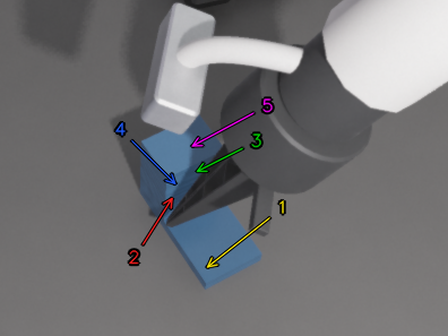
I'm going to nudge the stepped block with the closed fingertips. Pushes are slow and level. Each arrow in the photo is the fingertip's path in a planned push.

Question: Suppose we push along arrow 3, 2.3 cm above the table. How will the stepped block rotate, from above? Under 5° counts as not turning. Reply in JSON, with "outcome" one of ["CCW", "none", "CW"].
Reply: {"outcome": "CCW"}
